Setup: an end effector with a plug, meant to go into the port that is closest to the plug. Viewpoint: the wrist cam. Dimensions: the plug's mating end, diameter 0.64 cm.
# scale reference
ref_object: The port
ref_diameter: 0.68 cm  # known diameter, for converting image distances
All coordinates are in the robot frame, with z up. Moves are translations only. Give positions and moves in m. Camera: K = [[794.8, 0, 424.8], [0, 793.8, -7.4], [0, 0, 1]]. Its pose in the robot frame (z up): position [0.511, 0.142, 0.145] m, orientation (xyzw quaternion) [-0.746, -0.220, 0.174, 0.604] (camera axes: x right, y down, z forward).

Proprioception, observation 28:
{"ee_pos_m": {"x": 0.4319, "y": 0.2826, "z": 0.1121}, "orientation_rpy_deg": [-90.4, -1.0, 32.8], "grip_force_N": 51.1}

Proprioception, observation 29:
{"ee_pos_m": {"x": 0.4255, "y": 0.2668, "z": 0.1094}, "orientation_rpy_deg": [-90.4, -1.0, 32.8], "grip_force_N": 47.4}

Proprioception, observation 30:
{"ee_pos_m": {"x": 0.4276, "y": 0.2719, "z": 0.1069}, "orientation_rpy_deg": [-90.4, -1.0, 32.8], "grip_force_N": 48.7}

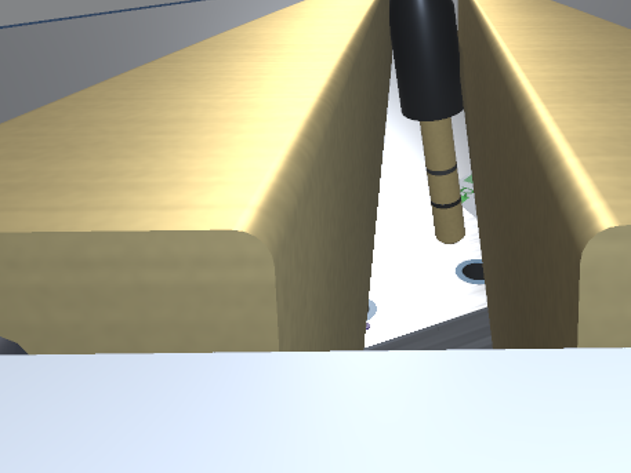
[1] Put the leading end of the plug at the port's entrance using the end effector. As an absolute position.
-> {"x": 0.4307, "y": 0.2782, "z": 0.0971}

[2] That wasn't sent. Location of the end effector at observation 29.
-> {"x": 0.4255, "y": 0.2668, "z": 0.1094}

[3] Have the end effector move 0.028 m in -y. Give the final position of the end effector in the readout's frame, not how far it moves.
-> {"x": 0.4276, "y": 0.2439, "z": 0.1069}
